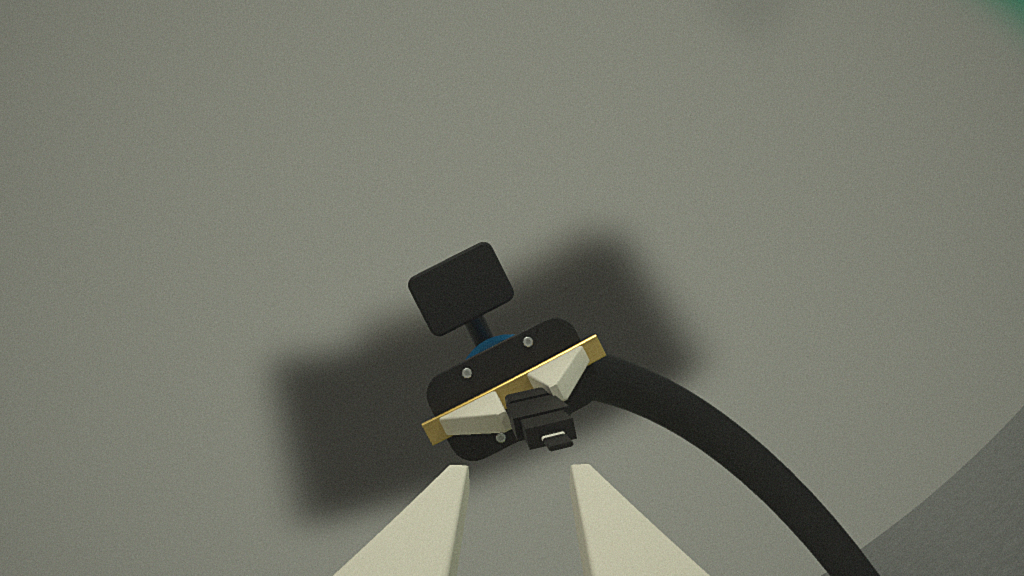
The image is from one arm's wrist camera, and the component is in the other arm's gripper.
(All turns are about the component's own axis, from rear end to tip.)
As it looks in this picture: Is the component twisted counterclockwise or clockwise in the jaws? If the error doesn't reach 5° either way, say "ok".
clockwise
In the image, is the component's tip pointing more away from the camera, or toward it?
toward
